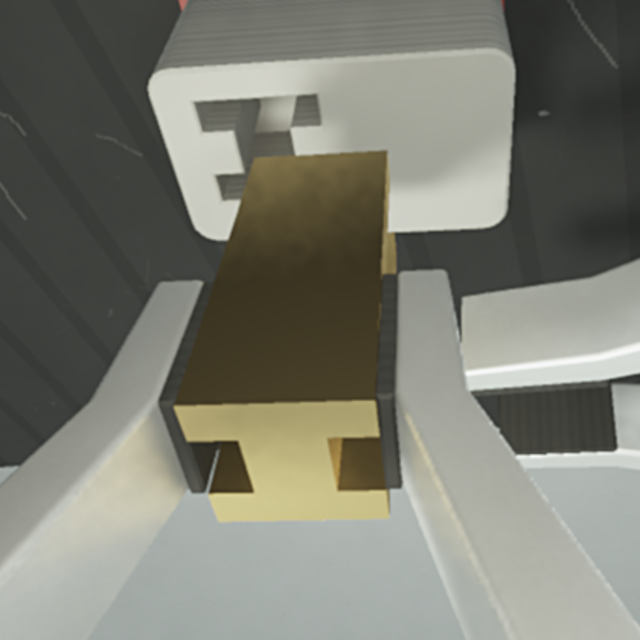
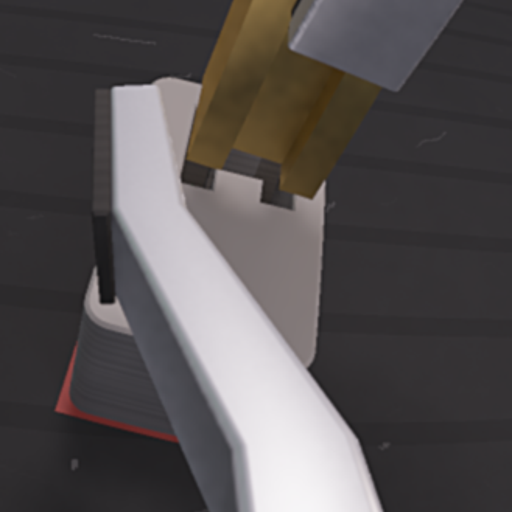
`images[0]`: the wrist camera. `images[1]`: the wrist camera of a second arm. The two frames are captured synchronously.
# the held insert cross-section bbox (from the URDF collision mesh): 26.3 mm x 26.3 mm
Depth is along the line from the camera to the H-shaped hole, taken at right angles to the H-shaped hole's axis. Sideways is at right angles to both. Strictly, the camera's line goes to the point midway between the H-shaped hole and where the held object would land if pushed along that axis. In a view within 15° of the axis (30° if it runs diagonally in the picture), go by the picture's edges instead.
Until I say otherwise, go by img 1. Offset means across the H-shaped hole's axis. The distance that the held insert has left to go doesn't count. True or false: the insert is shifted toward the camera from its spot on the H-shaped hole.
True
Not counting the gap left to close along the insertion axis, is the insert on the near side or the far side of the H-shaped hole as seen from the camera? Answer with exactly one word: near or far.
near
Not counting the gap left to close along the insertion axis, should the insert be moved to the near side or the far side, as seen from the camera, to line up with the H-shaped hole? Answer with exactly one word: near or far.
far
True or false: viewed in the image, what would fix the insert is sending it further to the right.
False
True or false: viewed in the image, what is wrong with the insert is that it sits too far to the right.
True
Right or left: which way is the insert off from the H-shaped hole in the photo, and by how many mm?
Right, 15.4 mm
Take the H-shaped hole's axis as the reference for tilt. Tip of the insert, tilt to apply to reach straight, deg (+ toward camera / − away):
6°
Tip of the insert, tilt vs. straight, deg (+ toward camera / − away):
-6°
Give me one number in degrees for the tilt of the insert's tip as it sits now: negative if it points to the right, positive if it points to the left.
-2°
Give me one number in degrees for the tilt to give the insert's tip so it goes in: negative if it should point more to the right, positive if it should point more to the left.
+2°
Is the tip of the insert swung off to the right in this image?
Yes.
